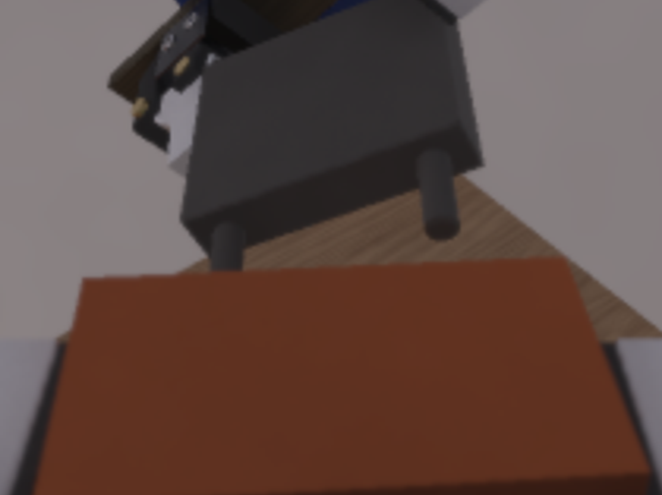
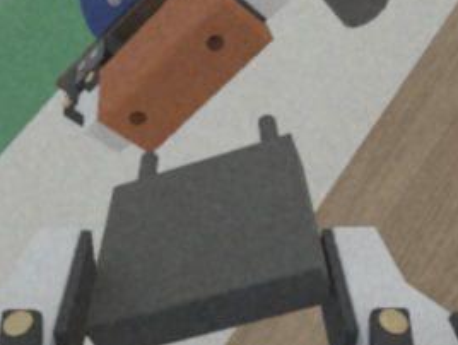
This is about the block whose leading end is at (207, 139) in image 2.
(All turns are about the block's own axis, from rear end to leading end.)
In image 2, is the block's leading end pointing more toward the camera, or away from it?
away
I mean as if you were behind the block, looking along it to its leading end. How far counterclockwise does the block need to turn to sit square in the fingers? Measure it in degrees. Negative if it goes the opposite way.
-21
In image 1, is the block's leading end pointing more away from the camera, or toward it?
toward
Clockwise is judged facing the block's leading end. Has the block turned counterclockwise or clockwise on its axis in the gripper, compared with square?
clockwise
